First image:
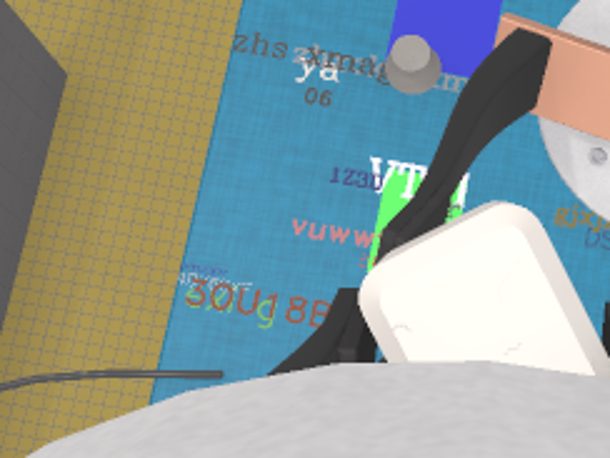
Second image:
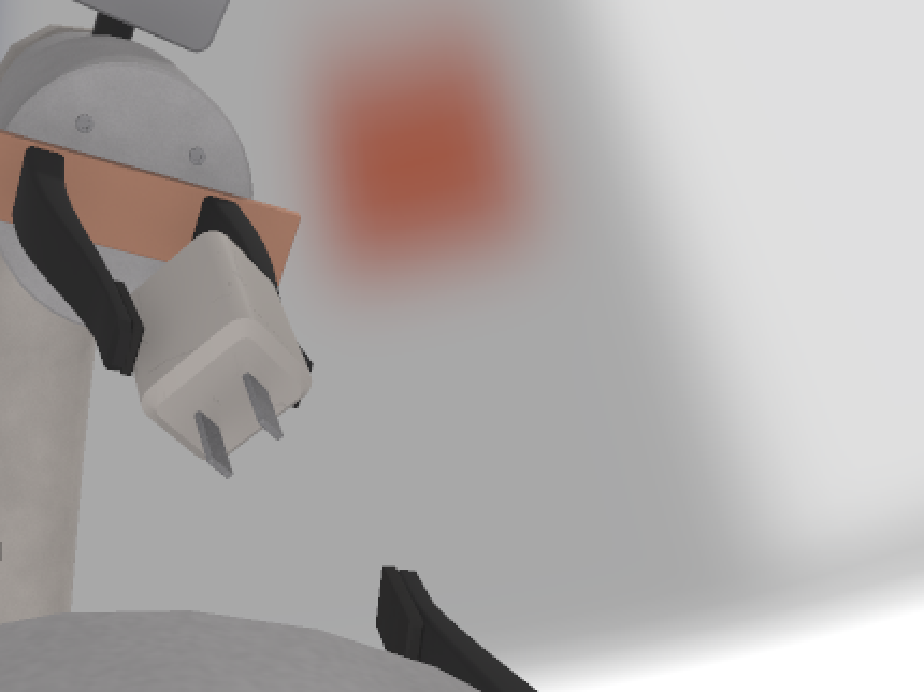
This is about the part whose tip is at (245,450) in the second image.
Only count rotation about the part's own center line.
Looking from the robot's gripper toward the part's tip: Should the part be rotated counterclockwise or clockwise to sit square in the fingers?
Clockwise
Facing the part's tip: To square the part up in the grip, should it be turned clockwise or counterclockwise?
Counterclockwise
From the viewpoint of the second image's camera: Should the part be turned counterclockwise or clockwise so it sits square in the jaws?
Counterclockwise
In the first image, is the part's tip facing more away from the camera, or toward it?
Away
